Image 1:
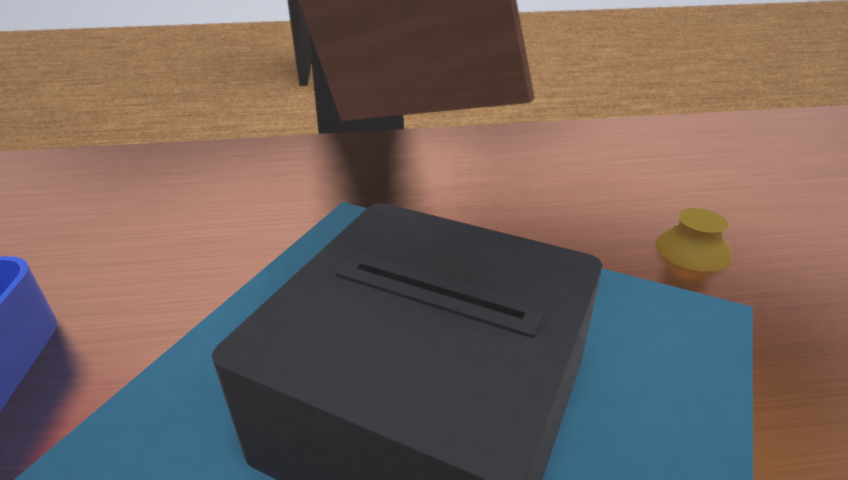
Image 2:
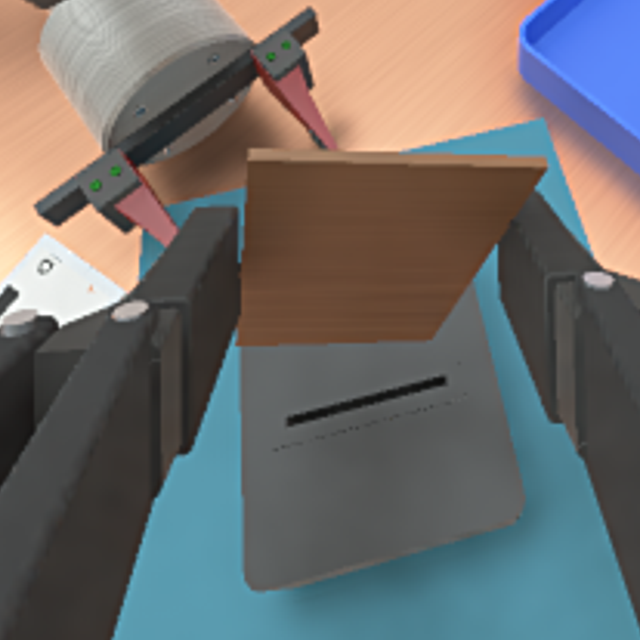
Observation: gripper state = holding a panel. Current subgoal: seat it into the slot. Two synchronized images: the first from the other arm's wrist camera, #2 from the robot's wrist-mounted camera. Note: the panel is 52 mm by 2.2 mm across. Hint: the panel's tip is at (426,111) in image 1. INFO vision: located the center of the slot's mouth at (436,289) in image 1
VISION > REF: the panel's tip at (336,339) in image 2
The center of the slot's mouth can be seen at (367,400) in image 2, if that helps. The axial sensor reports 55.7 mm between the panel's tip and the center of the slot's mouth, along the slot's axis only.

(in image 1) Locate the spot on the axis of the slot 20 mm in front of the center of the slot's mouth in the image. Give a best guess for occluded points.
(436,231)
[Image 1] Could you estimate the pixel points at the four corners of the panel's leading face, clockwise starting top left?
(341,121), (347,118), (534,99), (530,103)
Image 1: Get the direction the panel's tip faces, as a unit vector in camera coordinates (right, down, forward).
[0.27, 0.85, 0.45]
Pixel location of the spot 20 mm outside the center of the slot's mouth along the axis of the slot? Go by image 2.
(358,388)
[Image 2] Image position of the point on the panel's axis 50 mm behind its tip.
(364,266)
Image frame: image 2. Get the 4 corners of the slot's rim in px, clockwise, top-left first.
(285,417), (445,374), (447,384), (286,427)
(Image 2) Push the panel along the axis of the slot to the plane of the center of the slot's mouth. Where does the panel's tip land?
(364,380)
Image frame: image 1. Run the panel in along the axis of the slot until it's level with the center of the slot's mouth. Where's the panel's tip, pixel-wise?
(427,300)
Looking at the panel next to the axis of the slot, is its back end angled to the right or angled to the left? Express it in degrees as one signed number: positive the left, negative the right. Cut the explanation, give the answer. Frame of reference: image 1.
15
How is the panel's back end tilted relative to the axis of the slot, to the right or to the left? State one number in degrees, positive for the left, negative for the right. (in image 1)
15
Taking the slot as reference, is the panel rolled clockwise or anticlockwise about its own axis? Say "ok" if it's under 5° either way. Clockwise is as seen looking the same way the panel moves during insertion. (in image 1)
Clockwise
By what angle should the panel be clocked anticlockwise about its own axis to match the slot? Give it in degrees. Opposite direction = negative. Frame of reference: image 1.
7
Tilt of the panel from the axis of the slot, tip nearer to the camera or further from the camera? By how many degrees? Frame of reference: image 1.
Nearer, 7°
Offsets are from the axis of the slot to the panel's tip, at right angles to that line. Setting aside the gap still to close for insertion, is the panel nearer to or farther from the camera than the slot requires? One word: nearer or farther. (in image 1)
nearer
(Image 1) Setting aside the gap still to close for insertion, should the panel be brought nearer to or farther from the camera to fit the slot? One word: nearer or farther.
farther
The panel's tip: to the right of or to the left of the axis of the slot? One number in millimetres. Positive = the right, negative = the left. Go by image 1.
-2.4
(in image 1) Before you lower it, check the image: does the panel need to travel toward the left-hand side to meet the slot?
No
